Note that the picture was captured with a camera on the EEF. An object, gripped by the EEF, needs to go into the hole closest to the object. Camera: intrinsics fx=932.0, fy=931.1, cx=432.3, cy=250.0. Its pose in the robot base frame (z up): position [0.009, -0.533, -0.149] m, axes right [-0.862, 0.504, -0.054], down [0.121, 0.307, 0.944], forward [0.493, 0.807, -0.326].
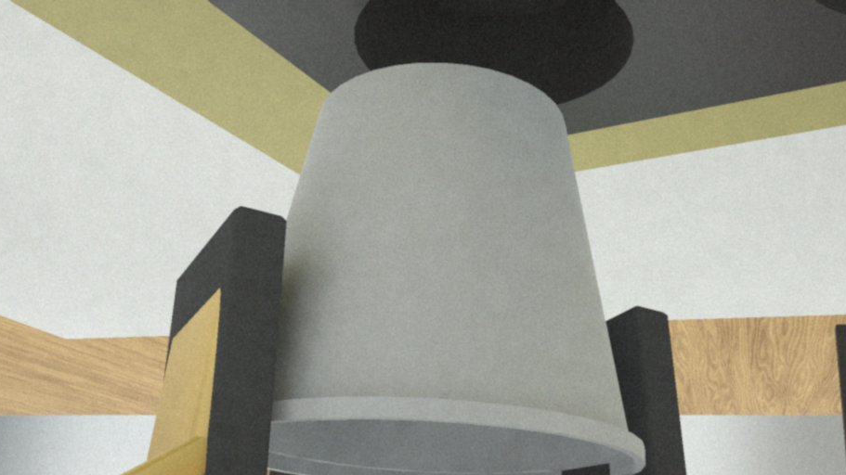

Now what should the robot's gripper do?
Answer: Swing the object's back end 2 deg away from the viewer, pivoting on its leading end. Shift the object 6.4 mm to the right. Then guide it straight in.
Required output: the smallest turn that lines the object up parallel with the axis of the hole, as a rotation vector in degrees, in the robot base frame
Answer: [-2, 1, 0]
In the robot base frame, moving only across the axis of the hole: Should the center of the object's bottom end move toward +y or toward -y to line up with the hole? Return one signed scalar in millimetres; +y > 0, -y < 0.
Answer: +2.3
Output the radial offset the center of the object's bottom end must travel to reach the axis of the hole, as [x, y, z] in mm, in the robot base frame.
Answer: [-6.1, 2.3, 0.0]
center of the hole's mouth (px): (492, 47)
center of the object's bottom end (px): (441, 130)
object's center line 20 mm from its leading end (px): (434, 267)
